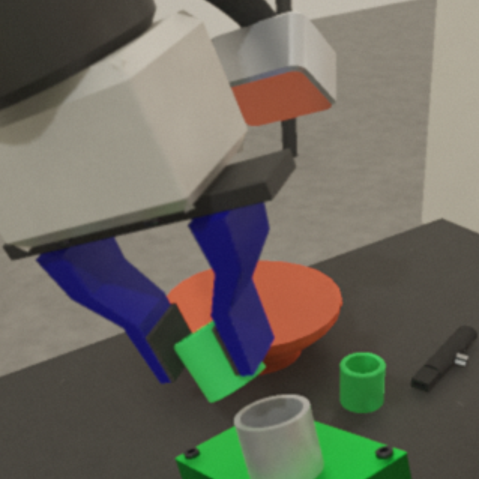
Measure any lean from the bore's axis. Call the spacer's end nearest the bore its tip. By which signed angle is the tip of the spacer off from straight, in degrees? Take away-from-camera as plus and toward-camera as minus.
-13°
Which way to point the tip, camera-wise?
Away from the camera.
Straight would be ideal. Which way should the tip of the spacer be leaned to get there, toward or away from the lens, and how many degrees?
Away from the lens, 13°
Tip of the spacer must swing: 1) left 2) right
1
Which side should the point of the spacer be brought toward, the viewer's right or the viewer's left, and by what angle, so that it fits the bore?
The viewer's left, 18°
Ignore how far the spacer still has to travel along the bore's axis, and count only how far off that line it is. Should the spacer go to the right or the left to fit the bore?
It should go to the right.
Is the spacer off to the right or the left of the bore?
It's off to the left.
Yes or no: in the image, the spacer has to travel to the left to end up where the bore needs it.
No
